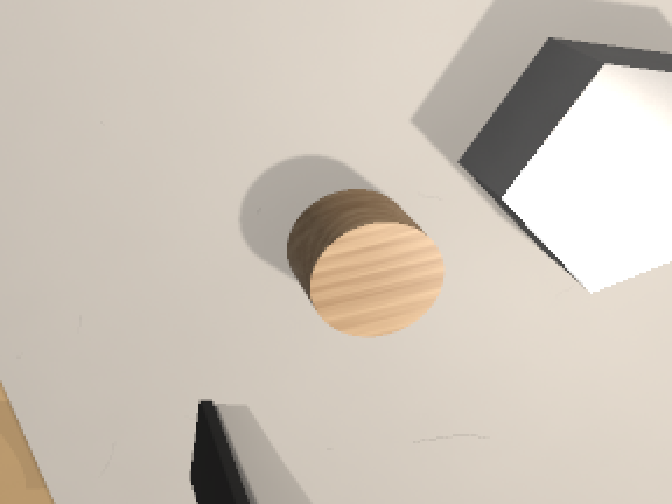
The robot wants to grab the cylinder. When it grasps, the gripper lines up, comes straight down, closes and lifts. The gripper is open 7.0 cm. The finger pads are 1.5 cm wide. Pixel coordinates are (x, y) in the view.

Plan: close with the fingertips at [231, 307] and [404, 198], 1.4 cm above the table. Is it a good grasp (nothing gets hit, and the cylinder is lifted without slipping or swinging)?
Yes
